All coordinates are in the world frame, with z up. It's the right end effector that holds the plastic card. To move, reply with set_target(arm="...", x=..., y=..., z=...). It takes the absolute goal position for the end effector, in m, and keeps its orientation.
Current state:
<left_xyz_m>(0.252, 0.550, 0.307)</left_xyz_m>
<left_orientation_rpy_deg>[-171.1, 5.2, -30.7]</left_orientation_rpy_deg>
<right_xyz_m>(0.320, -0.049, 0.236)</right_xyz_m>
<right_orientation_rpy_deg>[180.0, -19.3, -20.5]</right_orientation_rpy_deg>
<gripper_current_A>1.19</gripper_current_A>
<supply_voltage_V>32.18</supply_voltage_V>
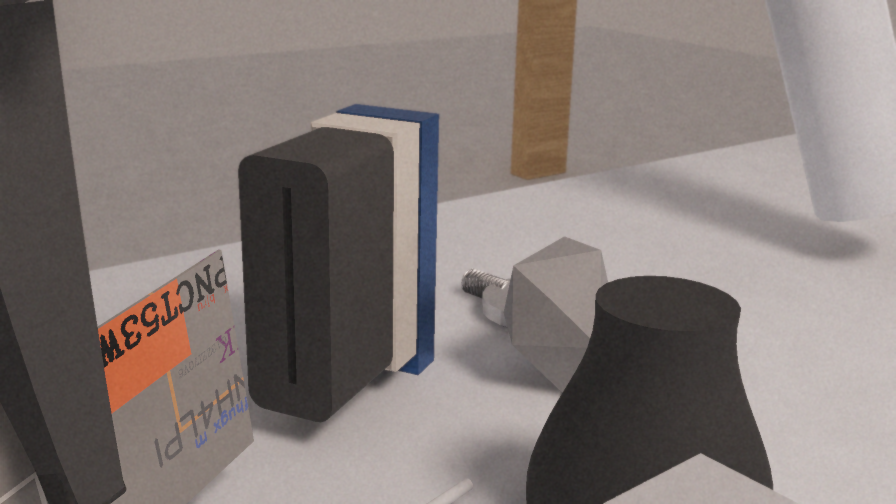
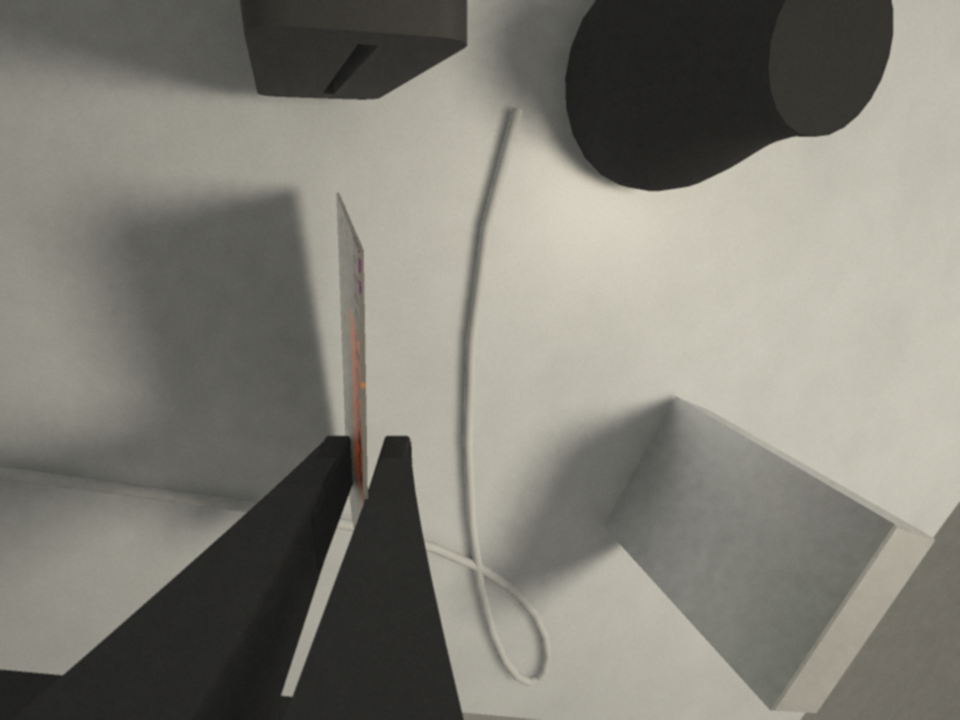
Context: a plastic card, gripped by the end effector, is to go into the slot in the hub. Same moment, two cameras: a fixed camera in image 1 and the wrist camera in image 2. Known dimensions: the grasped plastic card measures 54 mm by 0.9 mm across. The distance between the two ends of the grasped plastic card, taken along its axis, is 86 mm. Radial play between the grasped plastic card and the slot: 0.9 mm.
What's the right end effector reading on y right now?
-0.049
